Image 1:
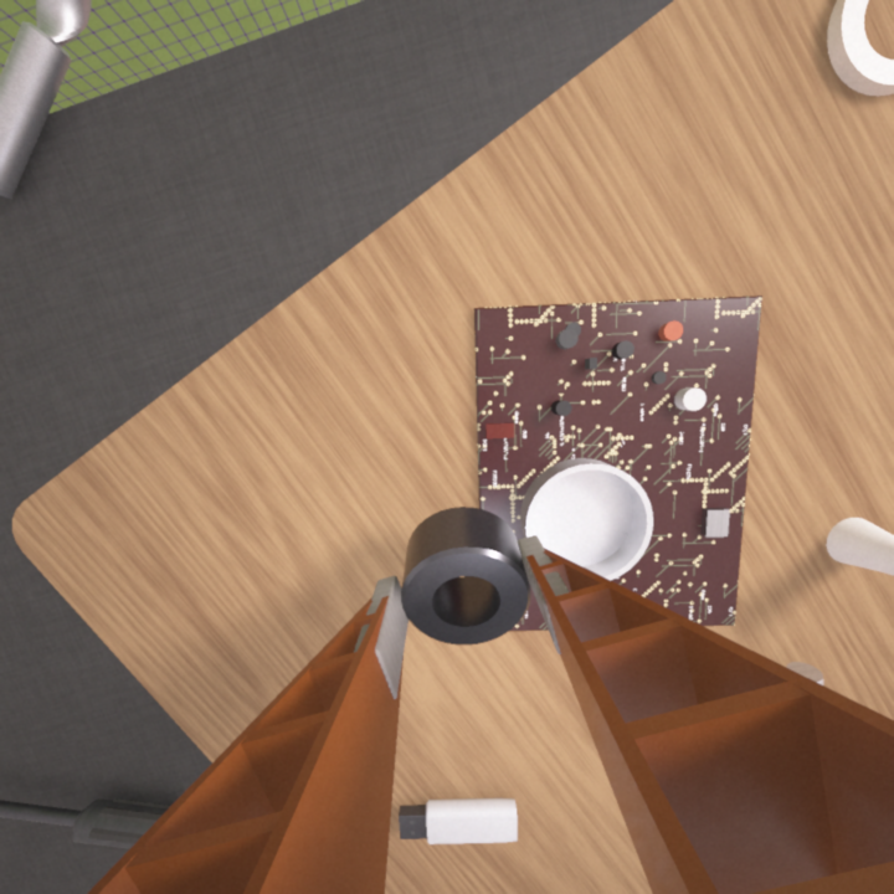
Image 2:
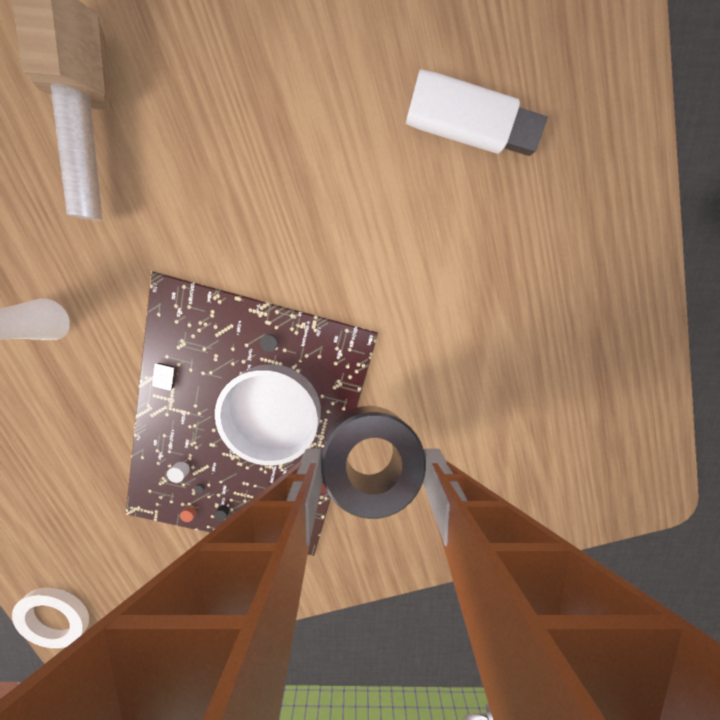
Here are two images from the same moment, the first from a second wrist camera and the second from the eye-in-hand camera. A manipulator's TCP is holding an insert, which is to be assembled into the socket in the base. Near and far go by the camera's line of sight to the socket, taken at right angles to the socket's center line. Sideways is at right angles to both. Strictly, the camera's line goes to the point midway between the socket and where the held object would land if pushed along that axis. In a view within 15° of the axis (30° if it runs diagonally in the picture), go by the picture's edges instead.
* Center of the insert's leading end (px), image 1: [462, 554]
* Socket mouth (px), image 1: [589, 525]
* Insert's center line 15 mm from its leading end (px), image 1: [465, 589]
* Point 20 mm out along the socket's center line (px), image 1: [613, 550]
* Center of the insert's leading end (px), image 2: [369, 450]
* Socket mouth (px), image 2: [266, 419]
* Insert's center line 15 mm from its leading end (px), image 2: [372, 461]
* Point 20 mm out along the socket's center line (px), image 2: [250, 442]
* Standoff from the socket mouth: 0.011 m
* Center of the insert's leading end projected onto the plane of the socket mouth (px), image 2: [368, 436]
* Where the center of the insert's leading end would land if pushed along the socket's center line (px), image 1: [461, 540]
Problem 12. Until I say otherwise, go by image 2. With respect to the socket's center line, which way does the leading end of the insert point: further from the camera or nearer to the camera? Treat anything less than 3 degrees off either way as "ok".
Further
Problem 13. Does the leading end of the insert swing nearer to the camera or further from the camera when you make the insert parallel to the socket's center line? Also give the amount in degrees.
Nearer, 16 degrees
